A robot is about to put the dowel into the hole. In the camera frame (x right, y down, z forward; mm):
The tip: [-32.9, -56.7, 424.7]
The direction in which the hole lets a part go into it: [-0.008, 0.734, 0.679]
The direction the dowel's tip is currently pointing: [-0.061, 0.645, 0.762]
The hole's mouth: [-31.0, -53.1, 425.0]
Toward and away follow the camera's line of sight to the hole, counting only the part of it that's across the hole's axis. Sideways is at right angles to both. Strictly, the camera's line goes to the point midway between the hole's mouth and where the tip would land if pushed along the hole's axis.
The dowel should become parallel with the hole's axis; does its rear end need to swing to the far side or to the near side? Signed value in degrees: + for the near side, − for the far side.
-7
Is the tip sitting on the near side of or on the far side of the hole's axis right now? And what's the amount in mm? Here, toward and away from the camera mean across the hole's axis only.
far side, 2.3 mm
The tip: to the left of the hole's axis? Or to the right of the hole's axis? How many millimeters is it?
left, 1.8 mm
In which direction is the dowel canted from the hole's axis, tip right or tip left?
left
